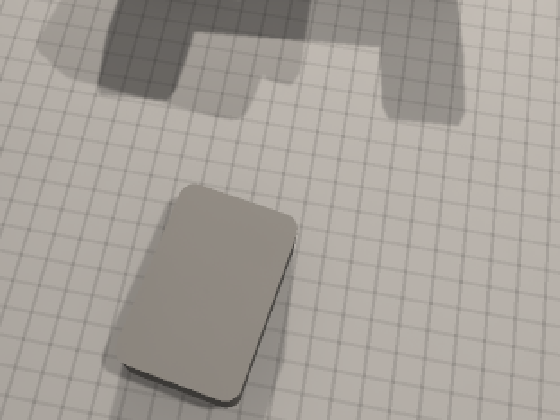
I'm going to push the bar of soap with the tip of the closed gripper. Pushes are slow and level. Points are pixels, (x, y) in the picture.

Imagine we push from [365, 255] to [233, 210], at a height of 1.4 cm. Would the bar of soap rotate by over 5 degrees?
Yes.
